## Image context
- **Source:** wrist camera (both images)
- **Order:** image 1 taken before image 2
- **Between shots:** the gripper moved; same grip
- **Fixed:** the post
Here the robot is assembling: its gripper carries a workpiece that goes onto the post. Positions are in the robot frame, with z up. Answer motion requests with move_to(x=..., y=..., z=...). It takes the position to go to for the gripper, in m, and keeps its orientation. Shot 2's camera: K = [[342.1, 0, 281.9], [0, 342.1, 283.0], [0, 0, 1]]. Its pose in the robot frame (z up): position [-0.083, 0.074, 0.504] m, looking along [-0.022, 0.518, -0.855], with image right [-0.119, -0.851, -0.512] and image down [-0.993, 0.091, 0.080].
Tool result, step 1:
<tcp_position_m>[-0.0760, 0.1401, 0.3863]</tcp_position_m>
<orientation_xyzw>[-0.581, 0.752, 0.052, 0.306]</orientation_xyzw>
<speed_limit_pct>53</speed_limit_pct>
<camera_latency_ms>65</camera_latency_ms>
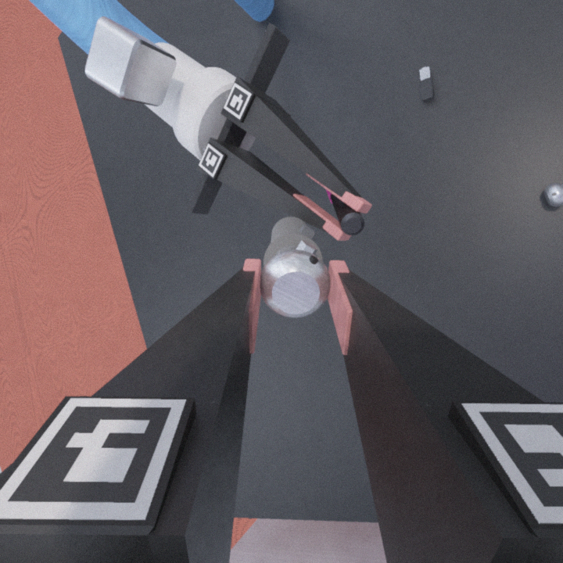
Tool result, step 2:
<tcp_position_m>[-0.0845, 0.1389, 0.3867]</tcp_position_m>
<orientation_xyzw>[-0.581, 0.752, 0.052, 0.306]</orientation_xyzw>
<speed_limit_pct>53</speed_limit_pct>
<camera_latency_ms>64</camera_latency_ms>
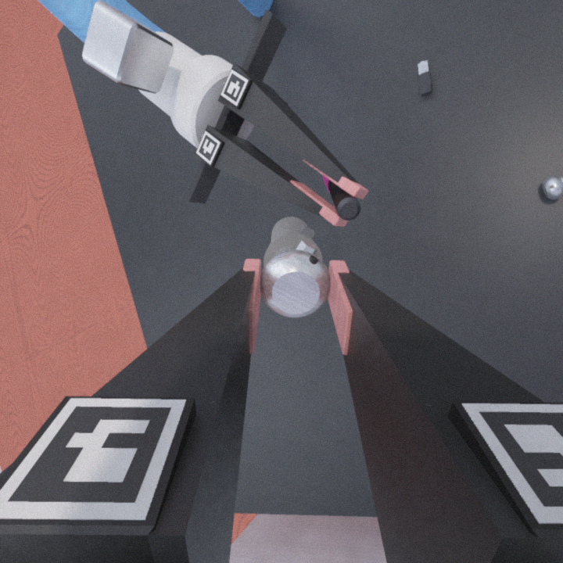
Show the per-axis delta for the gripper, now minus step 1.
[-0.0085, -0.0012, 0.0004]
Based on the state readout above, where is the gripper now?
[-0.0845, 0.1389, 0.3867]
